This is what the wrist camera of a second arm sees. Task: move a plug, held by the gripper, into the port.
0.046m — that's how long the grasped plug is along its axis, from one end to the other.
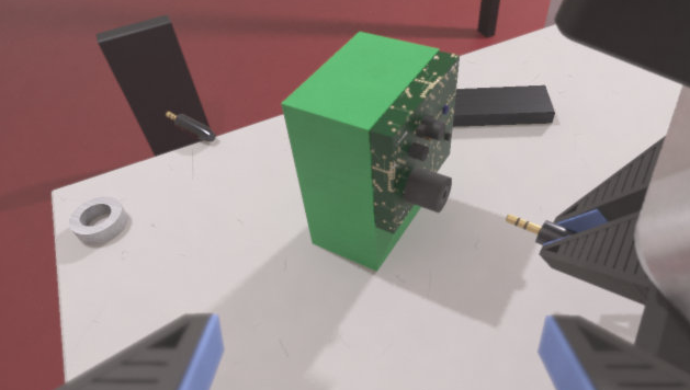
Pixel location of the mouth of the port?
(444, 195)
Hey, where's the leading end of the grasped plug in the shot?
(506, 217)
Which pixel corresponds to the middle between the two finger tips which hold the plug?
(553, 241)
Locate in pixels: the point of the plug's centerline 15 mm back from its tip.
(543, 232)
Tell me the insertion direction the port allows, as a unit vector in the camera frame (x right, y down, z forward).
[-0.85, -0.36, 0.38]
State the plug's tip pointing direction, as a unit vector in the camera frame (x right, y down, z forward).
[-0.81, -0.42, 0.42]
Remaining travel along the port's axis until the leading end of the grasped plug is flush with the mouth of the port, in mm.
26.9 mm
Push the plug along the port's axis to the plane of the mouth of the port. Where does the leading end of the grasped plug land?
(444, 196)
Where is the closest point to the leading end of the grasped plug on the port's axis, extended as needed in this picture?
(506, 216)
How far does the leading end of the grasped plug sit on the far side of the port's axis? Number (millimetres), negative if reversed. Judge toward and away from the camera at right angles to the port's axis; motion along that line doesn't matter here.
0.4
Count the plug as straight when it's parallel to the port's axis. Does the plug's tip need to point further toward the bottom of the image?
Yes
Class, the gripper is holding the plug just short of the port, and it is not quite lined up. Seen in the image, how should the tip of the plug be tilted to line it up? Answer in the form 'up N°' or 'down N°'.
down 4°
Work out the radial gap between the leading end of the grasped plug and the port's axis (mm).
0.6
